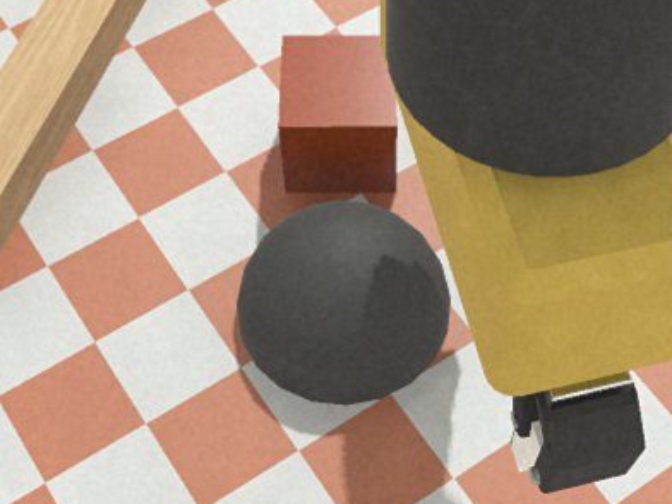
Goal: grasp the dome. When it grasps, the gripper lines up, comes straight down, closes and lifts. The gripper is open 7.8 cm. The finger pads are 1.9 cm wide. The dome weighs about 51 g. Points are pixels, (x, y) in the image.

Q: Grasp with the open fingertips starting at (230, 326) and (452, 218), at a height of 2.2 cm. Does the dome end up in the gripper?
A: No
